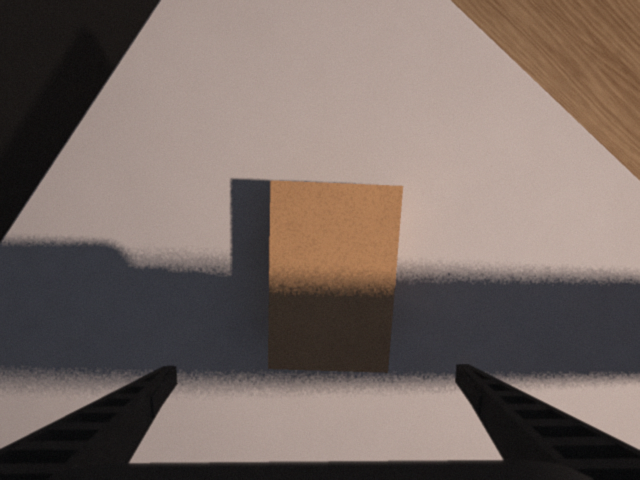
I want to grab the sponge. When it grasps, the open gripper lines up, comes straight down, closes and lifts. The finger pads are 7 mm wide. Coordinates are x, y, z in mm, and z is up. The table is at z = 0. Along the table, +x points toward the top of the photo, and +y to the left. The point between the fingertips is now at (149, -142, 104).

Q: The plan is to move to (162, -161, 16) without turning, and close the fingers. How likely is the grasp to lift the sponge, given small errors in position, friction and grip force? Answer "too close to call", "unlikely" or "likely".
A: likely

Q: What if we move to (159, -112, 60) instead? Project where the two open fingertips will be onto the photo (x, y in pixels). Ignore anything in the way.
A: (152, 301) and (356, 300)

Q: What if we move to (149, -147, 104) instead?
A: (192, 374) and (469, 372)
